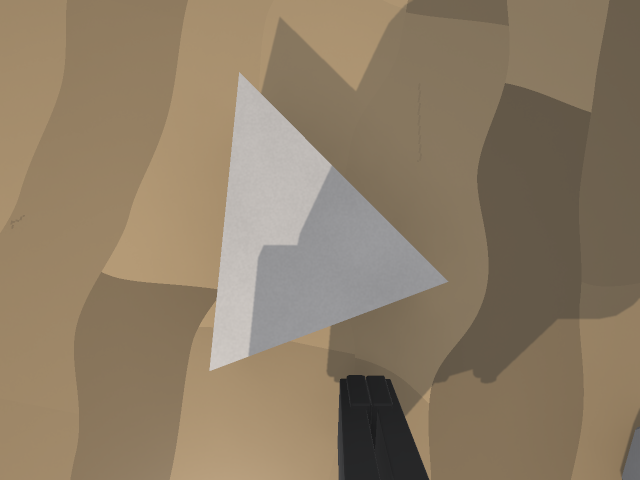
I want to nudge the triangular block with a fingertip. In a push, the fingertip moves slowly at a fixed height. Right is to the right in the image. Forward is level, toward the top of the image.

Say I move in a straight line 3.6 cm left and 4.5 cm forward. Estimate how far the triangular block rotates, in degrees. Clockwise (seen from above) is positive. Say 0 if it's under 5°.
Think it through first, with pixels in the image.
The push goes from [363, 411] to [251, 267].
In the image, it goes mostly up.
The center of mass is at [300, 245].
The push's line passes left of the center of mass.
Pushing up, left of the center of mass, turns it clockwise.
Answer: 37

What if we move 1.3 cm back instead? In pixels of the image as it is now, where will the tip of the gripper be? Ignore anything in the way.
[364, 454]

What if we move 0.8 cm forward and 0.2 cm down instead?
[362, 384]
